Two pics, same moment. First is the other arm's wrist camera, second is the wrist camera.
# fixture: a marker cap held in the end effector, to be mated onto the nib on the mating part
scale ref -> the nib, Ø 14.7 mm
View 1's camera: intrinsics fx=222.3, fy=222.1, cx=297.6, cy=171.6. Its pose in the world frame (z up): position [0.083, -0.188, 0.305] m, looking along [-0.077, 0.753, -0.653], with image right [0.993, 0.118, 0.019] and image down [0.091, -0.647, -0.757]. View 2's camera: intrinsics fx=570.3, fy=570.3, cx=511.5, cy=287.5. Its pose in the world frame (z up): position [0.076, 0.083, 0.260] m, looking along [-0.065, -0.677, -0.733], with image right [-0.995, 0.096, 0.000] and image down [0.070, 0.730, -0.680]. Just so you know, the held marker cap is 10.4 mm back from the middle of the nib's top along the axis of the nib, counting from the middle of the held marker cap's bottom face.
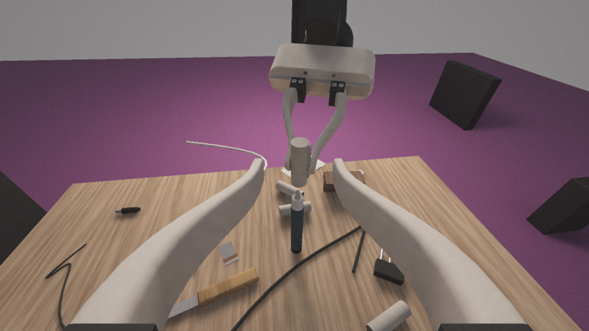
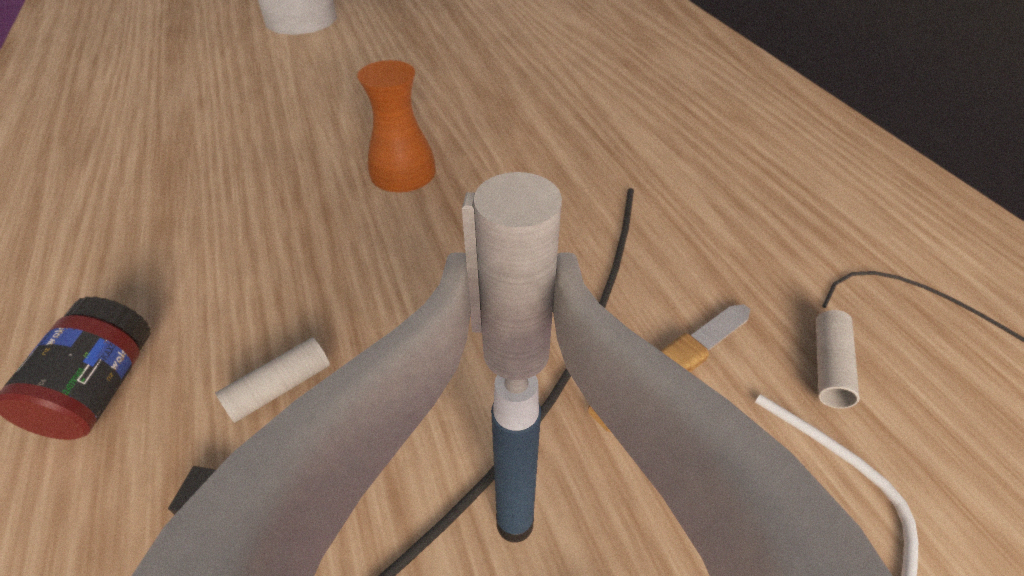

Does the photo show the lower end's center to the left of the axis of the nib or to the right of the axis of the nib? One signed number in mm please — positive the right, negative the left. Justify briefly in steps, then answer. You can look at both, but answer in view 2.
Lower end at (516, 352), nib at (516, 363)
Gap along the axis ≈ 10.4 mm
Pushed straight on, it lands at (516, 374)
Its miss has a component of 0.4 px to the left
Scale that way ≈ 3.47 px/mm
Offset = 0.4 / 3.47 = 0.1 mm
=> -0.1
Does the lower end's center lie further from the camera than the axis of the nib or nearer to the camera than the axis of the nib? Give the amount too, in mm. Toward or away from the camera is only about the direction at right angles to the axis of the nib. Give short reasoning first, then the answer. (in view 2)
View 2: lower end at (516, 352), nib at (516, 363)
View 1: lower end at (298, 182), nib at (297, 191)
Let g be the gap along the axis, d the offset away from view 2's camera, and s the offset to the right in view 2
s ≈ -0.1 mm
In view 2 it looks 2.8 mm out along the axis: 0.58 g + 0.82 d = 2.8
In view 1 it looks 10.0 mm out along the axis: 0.7 g - 0.7 d + 0.15 s = 10.0
Solving: g = 10.4 mm, d = -3.9 mm
=> Nearer, 3.9 mm
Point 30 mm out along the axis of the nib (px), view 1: (298, 171)
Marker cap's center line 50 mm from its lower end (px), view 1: (299, 144)
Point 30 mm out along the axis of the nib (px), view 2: (517, 293)
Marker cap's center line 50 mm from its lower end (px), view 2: (517, 209)
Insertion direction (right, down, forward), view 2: [0.00, 0.68, 0.73]
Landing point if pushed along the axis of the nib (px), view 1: (298, 188)
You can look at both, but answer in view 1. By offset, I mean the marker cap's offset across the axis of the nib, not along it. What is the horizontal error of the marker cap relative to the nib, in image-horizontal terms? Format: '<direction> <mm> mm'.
right 0.9 mm
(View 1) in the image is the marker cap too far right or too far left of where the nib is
too far right
